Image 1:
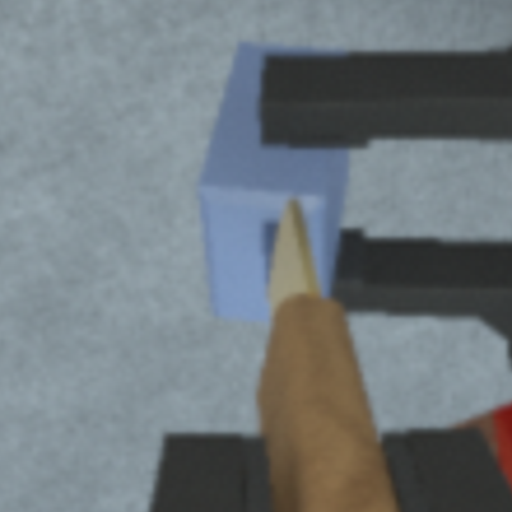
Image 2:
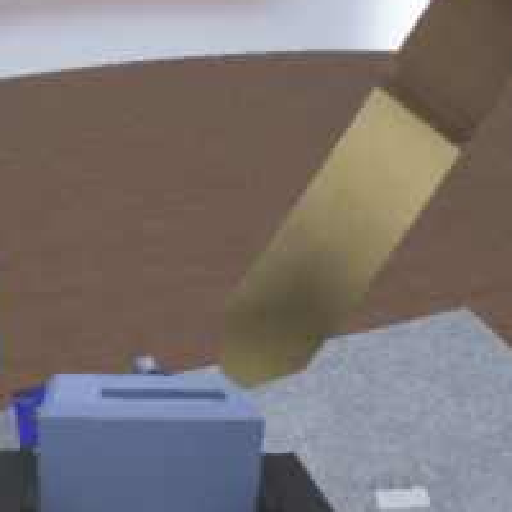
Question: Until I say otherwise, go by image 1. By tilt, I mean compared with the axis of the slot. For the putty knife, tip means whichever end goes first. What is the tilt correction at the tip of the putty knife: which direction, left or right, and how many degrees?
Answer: Right, 6°
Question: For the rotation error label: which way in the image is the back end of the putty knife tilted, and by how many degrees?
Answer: Right, 6°
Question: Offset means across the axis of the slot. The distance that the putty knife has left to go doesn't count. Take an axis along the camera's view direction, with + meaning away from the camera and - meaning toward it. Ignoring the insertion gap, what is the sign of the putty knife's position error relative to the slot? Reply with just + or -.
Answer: -
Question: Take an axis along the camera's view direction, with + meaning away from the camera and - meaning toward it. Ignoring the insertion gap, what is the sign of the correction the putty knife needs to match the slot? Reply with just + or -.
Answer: +
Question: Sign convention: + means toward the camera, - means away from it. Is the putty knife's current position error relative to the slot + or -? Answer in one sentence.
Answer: The error is +.
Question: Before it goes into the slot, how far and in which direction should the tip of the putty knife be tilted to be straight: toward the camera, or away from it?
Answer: 32° toward the camera
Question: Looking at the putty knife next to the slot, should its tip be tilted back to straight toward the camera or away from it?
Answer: Its tip should be tilted back toward the camera.
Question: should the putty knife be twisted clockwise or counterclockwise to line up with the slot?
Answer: counterclockwise
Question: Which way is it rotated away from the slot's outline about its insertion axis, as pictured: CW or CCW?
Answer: CW
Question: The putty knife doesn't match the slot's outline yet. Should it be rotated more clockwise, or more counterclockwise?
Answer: It should be rotated more counterclockwise.
